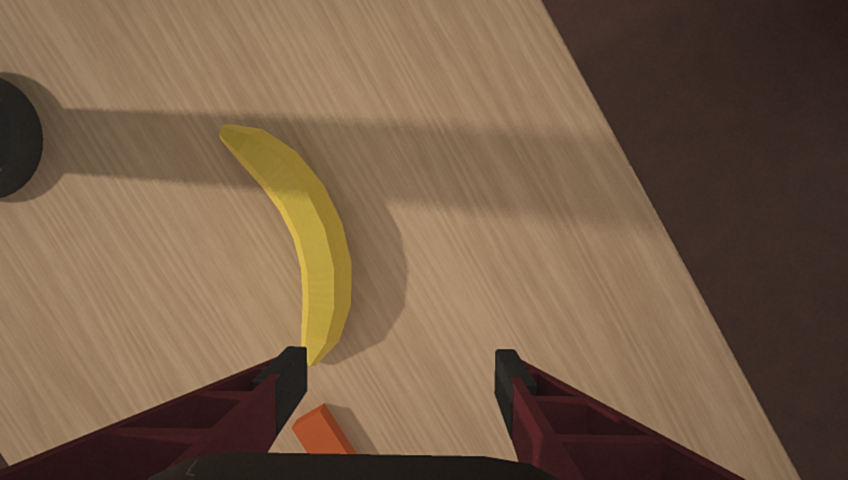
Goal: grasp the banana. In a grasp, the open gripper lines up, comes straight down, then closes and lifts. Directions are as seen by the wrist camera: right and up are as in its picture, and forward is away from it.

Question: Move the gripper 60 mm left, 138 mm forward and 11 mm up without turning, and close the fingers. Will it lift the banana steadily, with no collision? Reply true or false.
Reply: true
